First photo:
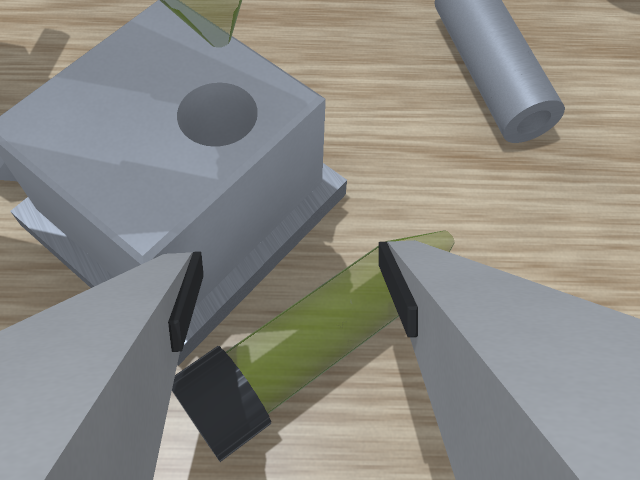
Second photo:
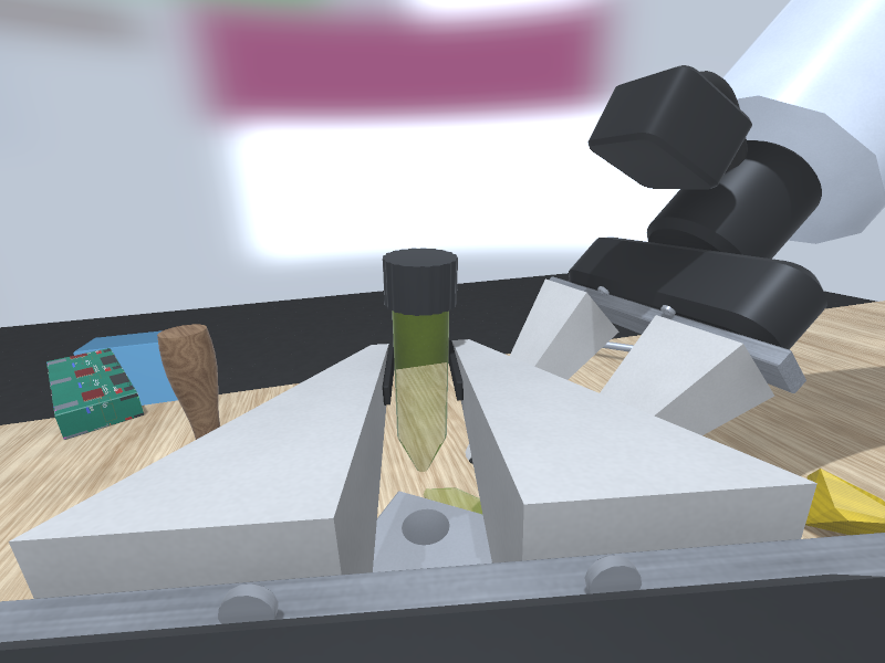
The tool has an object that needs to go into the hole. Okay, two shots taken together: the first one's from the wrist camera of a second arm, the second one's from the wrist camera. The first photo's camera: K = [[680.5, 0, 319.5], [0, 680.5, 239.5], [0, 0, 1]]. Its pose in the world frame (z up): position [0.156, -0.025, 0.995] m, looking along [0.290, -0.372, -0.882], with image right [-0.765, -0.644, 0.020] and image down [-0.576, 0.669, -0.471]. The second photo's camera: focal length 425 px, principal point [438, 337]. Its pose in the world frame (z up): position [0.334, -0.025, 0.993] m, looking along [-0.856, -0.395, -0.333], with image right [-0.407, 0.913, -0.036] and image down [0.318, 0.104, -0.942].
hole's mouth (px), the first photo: [217, 113]
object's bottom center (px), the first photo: [219, 39]
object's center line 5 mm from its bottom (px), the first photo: [213, 18]
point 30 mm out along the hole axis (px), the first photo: [197, 2]
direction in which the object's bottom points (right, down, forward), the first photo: [0.08, 0.45, 0.89]
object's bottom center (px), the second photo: [422, 467]
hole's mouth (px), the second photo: [425, 526]
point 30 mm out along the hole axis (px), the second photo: [421, 453]
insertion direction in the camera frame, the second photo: [0.04, 0.94, 0.33]
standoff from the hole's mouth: 0.0221 m
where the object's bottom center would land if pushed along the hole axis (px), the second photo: [425, 519]
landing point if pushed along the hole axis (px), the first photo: [231, 116]
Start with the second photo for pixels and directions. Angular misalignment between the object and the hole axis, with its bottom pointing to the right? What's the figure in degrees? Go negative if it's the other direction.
-2
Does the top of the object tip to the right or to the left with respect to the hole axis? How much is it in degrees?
right, 2°
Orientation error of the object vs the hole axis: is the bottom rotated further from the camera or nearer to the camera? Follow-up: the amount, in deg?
further, 6°
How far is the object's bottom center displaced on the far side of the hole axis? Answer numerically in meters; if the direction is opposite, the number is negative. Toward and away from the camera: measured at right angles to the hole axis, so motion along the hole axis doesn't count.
0.0031
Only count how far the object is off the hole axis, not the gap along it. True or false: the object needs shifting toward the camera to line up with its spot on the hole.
True
